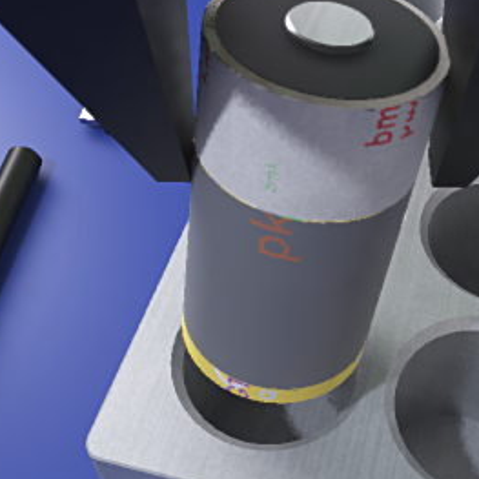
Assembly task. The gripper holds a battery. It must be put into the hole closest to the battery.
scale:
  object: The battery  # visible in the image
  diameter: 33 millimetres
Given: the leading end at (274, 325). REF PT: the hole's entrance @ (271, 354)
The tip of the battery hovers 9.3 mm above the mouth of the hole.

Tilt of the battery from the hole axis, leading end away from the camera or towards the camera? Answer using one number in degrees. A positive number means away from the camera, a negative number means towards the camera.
-6

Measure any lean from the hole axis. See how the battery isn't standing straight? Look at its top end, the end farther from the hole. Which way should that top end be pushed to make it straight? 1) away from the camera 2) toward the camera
2

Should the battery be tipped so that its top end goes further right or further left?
left
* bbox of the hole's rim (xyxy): [181, 281, 360, 439]
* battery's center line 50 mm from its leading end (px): (316, 100)
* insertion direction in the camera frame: [-0.02, 0.67, 0.74]
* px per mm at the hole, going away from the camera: 4.7
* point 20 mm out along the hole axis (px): (268, 294)
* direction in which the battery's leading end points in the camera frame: [-0.16, 0.74, 0.65]
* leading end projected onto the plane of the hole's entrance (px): (275, 351)
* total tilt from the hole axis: 10 deg
